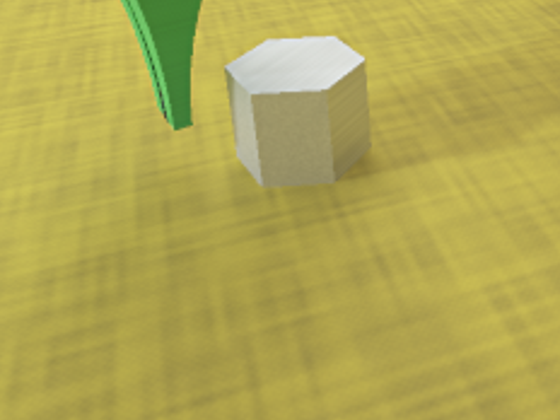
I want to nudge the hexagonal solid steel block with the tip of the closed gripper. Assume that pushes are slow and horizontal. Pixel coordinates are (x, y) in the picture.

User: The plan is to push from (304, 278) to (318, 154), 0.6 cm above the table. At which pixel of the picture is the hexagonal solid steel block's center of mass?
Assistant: (300, 108)

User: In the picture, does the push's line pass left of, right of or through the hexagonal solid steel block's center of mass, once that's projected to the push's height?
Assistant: Right of it

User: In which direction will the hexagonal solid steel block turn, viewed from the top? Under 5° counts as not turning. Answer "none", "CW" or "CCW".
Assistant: CCW
